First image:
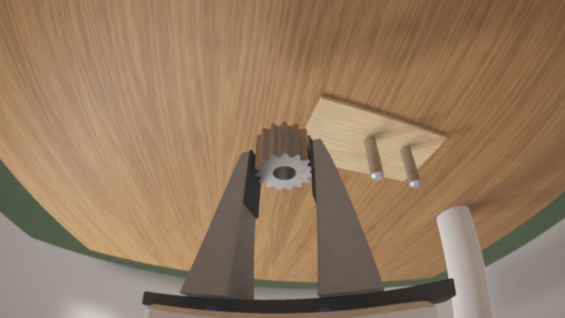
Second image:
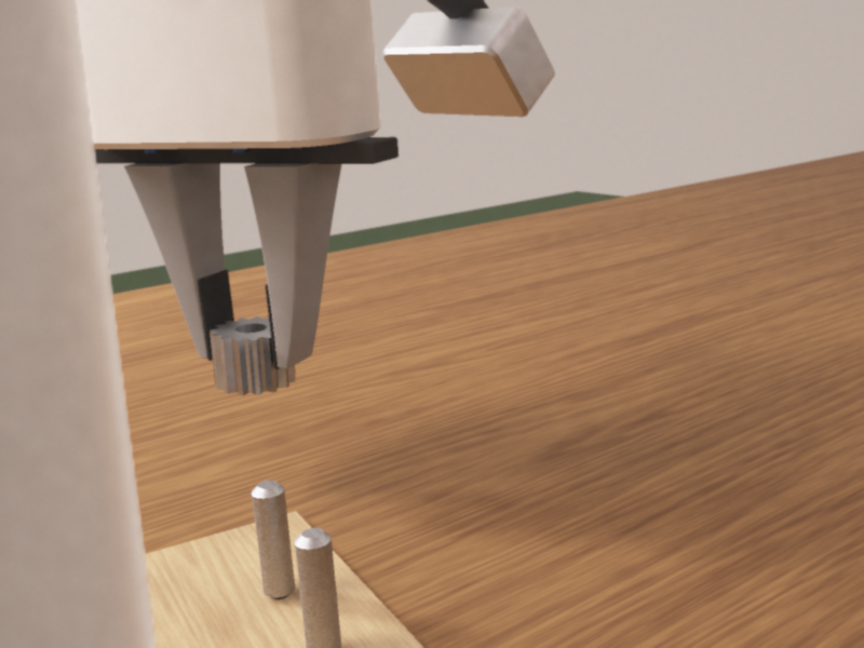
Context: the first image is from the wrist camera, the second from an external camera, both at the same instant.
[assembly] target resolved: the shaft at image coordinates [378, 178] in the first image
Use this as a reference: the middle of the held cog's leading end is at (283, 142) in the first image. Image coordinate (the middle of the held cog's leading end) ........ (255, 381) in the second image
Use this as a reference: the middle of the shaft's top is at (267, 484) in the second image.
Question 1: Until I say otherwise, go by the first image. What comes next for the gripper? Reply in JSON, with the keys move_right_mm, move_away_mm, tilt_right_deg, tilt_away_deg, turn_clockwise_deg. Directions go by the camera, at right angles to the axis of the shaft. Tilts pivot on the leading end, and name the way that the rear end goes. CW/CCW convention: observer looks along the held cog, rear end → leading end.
{"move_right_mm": 47.7, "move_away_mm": 50.1, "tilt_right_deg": -2, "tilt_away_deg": 0, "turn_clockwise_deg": 0}
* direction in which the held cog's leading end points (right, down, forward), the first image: [-0.02, -0.77, 0.63]
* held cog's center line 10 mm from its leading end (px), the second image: (253, 352)
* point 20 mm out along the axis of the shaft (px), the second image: (259, 413)
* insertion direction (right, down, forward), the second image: [0.06, 0.96, 0.27]
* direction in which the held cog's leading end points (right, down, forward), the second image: [0.02, 0.96, 0.29]
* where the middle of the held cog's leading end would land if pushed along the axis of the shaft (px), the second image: (257, 398)
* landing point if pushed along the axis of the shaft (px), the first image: (284, 133)
